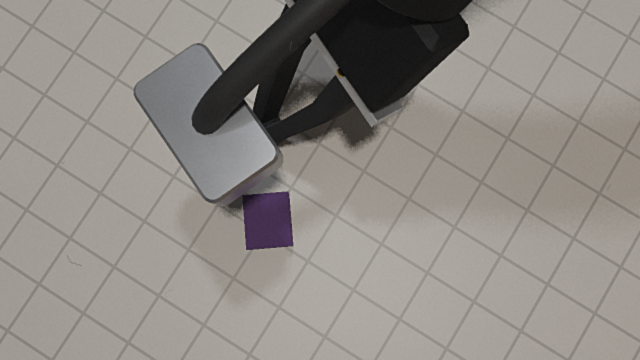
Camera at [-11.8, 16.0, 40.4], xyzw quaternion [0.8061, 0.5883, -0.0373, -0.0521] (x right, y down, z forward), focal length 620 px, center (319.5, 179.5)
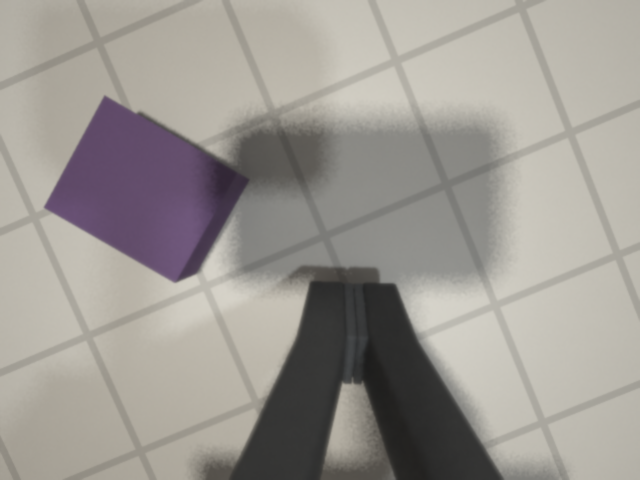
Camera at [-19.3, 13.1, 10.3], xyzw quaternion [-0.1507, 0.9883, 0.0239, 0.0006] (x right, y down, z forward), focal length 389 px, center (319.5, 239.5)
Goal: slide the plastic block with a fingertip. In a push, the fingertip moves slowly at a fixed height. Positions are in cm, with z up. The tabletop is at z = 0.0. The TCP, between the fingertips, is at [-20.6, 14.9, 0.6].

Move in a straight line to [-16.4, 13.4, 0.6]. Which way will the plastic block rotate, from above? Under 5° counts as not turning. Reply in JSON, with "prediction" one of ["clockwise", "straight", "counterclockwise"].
{"prediction": "counterclockwise"}

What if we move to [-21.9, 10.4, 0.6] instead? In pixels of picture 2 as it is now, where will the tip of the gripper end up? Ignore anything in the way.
[460, 146]
